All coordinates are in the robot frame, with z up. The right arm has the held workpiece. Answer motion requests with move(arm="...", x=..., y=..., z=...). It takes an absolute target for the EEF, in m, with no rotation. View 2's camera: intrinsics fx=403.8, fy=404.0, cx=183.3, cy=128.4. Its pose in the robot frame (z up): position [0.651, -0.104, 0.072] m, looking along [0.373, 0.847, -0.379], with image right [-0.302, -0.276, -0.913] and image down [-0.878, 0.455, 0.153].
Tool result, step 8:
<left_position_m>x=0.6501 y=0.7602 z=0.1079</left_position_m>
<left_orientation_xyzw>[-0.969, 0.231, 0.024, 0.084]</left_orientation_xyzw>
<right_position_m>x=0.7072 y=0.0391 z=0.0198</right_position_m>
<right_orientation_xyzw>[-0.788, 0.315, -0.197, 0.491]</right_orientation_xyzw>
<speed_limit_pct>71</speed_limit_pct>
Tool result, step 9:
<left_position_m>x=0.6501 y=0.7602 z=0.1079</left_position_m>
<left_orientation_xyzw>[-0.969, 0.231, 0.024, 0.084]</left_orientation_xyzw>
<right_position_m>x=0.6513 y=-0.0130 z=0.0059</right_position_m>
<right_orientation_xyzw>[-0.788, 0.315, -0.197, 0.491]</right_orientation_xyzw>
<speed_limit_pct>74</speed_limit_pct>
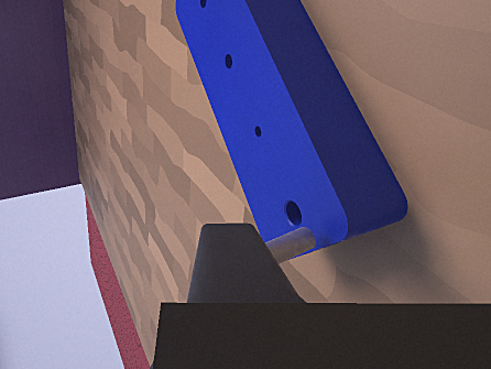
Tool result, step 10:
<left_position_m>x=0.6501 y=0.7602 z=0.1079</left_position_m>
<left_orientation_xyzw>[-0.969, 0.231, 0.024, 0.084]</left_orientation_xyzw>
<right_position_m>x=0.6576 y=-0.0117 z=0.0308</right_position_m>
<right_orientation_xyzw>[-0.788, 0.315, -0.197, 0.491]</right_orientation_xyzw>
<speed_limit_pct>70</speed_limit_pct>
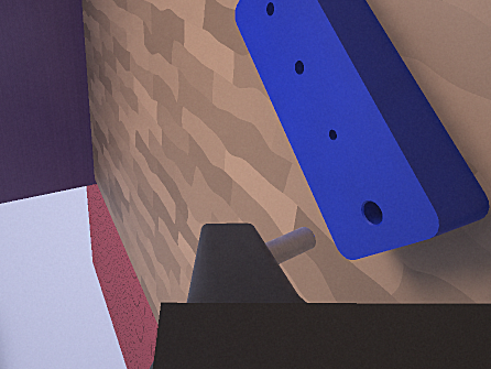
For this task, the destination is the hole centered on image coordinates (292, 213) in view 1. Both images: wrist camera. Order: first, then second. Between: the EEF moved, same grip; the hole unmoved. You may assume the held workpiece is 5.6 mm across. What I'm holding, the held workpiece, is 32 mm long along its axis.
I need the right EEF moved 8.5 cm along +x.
move(arm="right", x=0.7426, y=-0.0117, z=0.0308)
